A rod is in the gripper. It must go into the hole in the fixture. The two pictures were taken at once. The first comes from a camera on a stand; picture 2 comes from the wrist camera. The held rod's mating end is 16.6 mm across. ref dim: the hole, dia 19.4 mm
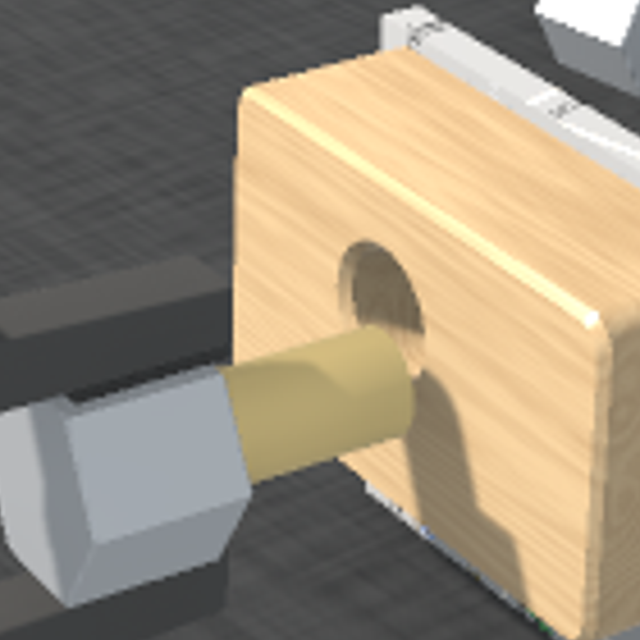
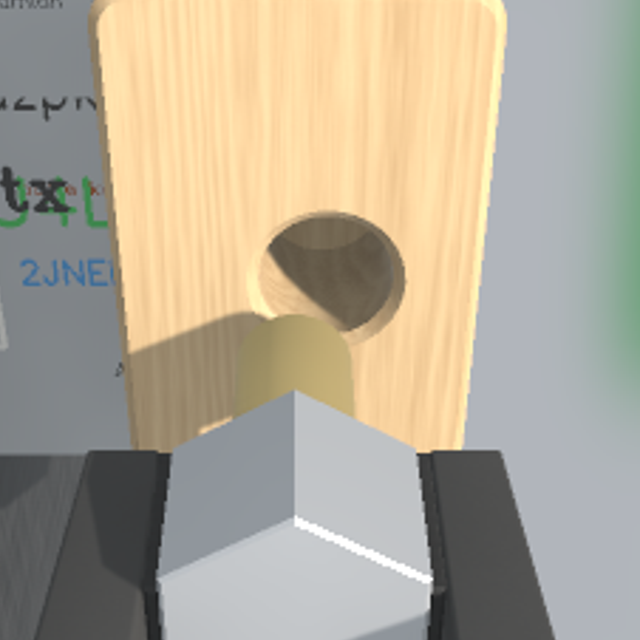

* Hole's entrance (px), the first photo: (380, 315)
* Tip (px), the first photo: (382, 381)
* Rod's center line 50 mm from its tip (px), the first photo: (76, 473)
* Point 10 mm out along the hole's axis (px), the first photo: (324, 332)
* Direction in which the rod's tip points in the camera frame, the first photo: [0.83, -0.14, 0.53]
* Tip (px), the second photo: (294, 365)
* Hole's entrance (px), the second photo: (326, 283)
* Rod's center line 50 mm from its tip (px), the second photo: (294, 600)
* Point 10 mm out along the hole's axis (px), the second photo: (327, 321)
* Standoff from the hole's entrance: 6.2 mm
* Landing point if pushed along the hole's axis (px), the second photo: (294, 341)
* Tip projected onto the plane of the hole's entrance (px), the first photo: (417, 370)
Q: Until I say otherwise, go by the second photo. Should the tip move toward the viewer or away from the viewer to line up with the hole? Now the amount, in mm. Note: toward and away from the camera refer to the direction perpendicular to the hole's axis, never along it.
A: Toward, 9.6 mm
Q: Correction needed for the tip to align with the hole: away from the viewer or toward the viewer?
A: Toward
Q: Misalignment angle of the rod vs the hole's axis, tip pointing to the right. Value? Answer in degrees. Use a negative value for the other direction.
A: 0
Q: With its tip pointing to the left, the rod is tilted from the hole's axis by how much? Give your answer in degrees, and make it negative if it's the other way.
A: 0
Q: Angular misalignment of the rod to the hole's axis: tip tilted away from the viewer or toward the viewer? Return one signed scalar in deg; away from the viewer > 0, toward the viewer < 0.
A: 2
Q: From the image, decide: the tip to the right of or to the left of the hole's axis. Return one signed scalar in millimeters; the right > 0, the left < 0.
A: -4.7
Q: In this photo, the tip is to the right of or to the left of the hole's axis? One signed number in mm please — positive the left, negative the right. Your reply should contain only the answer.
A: 4.7
